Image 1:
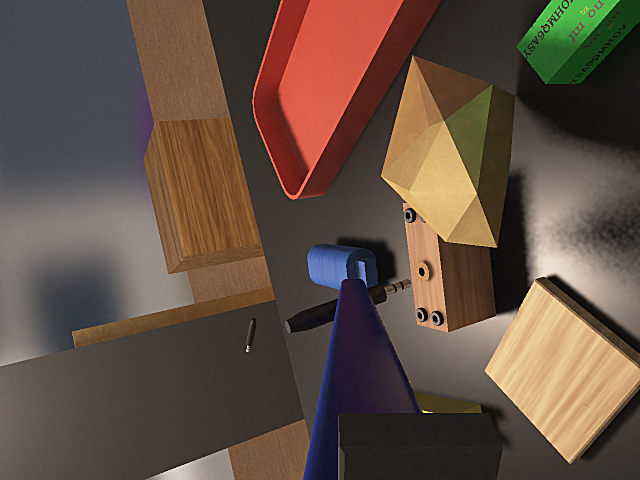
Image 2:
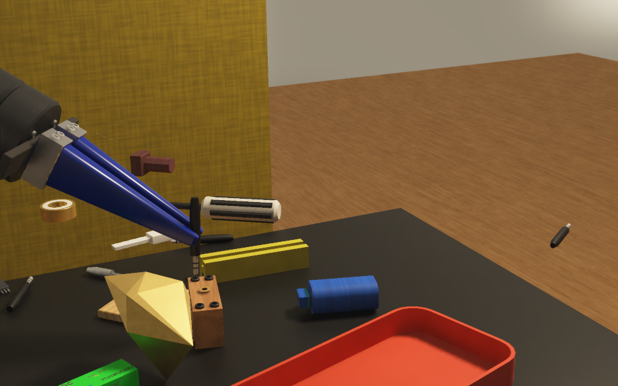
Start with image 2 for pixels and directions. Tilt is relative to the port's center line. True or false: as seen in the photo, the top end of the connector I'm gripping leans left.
False
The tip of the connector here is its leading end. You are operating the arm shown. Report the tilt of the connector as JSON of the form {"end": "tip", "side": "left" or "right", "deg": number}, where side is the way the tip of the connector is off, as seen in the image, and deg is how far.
{"end": "tip", "side": "left", "deg": 3}
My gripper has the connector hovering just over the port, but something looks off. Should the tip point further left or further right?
Further right.
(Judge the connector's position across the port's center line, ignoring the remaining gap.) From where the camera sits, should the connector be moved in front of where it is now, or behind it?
in front
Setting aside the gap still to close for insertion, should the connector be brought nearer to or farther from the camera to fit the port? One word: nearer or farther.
nearer
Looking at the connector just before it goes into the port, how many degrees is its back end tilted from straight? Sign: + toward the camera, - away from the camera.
-6°
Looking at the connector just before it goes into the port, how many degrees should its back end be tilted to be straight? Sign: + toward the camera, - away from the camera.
+6°
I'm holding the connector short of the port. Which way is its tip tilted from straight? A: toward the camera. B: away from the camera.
A
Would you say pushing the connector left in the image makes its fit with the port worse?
Yes
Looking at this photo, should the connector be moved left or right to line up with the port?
It should be moved right.
